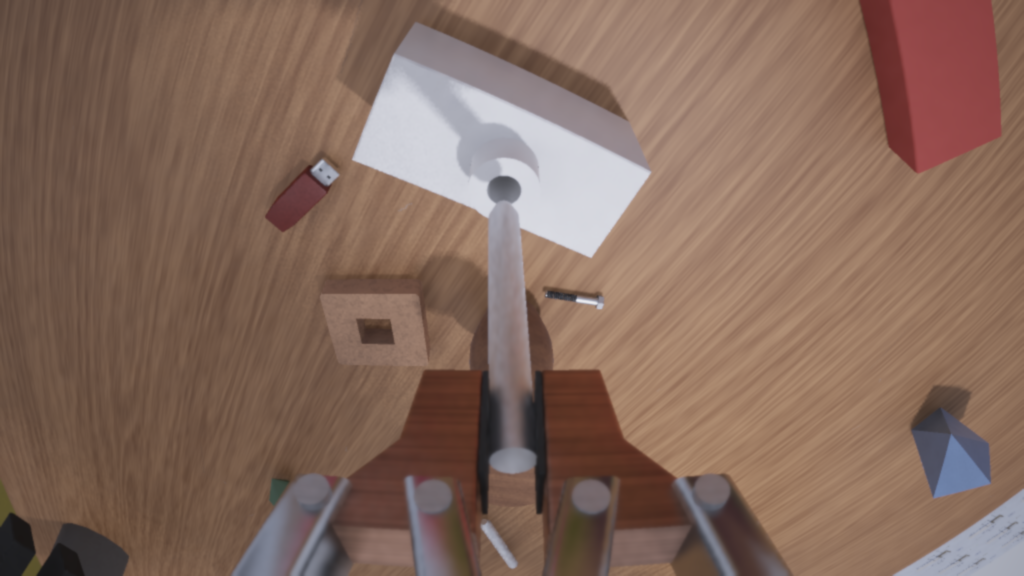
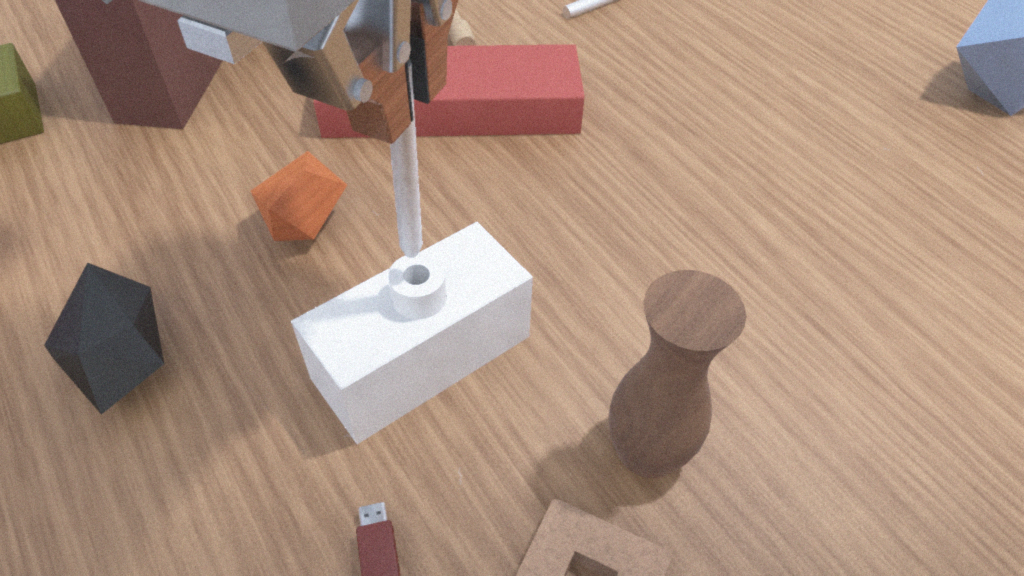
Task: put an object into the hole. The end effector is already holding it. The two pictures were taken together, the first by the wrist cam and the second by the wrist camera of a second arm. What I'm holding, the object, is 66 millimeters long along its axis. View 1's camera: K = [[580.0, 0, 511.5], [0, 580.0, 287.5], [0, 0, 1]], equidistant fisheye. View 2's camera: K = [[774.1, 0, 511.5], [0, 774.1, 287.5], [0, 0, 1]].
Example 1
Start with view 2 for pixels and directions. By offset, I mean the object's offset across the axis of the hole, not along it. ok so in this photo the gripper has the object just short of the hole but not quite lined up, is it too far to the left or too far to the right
too far to the left

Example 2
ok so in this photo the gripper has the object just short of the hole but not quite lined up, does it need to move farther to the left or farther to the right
farther to the right

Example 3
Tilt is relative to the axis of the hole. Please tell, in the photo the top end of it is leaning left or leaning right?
right

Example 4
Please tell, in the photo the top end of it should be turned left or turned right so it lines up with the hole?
left
